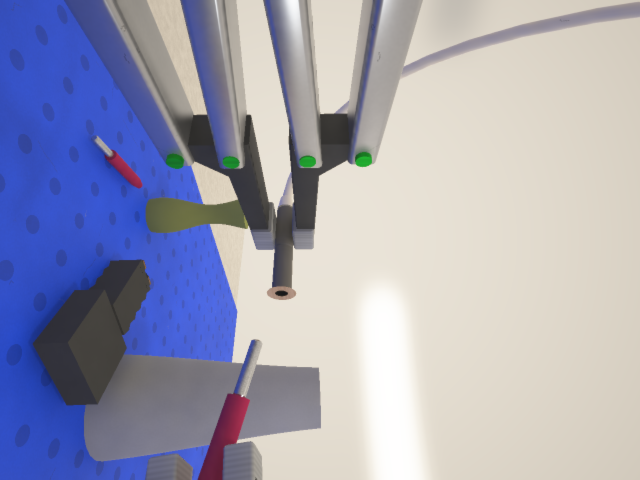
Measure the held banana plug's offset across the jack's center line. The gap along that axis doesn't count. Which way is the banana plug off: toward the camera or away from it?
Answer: Toward the camera, 1.8 mm.

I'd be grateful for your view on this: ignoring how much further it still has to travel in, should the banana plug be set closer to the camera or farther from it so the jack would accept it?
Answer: farther

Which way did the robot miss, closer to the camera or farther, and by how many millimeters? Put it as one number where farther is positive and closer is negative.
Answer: -1.8 mm

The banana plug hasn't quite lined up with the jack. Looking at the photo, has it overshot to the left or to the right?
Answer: It has overshot to the left.

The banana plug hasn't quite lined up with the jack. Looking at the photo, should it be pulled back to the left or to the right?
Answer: It should be pulled back to the right.

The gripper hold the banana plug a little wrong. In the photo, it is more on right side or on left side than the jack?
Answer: Left side

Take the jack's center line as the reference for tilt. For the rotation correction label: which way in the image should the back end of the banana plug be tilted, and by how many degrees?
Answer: Right, 14°

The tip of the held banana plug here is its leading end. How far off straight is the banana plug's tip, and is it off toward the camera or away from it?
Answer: 4°, toward the camera
